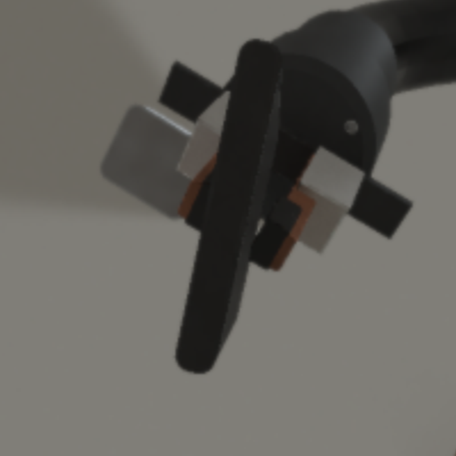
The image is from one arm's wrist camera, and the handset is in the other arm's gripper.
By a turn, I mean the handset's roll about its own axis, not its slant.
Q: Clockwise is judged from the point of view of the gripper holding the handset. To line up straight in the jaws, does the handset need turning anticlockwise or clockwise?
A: Anticlockwise
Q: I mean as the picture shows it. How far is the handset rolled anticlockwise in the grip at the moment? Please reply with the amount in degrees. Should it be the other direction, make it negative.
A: 16.6
